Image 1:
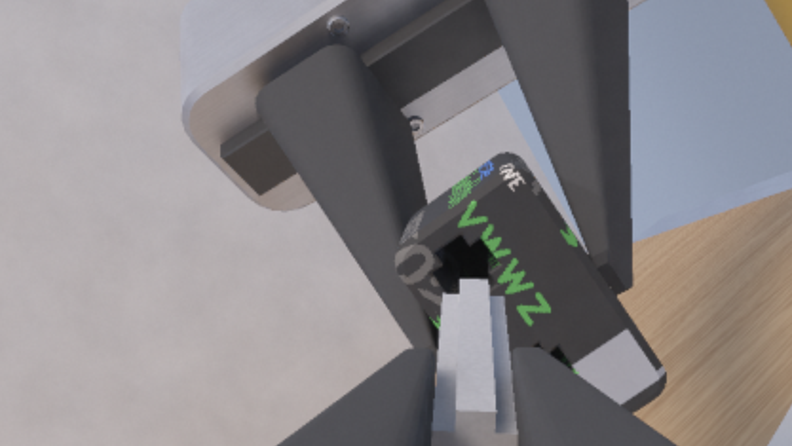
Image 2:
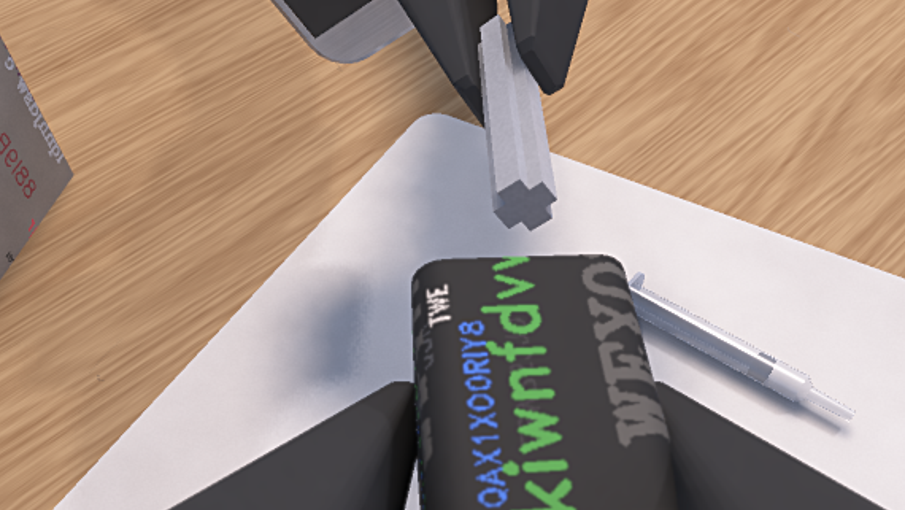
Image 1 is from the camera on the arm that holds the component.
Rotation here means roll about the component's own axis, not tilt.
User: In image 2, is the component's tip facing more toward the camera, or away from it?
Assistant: Toward

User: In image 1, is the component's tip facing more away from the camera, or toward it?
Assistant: Away

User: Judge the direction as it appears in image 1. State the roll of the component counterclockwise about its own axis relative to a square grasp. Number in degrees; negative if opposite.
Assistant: -3
